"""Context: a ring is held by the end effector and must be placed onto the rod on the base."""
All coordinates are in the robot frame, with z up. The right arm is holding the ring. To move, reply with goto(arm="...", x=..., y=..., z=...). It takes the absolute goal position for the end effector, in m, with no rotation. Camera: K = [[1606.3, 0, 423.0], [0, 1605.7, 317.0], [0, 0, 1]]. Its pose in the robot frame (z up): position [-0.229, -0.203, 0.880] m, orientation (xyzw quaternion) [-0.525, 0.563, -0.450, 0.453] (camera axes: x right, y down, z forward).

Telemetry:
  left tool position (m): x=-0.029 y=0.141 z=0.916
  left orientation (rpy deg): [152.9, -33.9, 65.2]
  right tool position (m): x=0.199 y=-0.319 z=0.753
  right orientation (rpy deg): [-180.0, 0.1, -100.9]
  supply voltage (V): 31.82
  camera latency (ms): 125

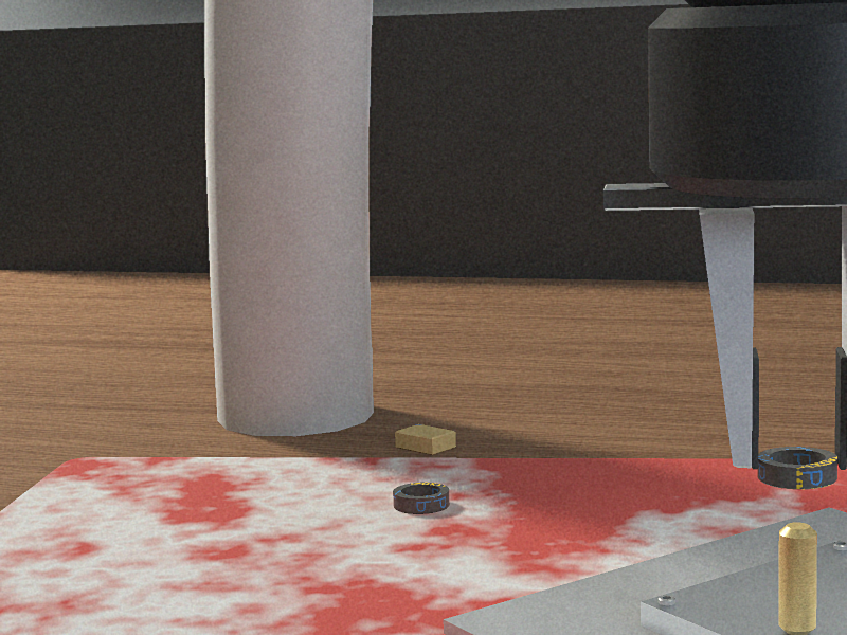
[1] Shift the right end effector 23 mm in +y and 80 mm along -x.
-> goto(arm="right", x=0.119, y=-0.296, z=0.753)
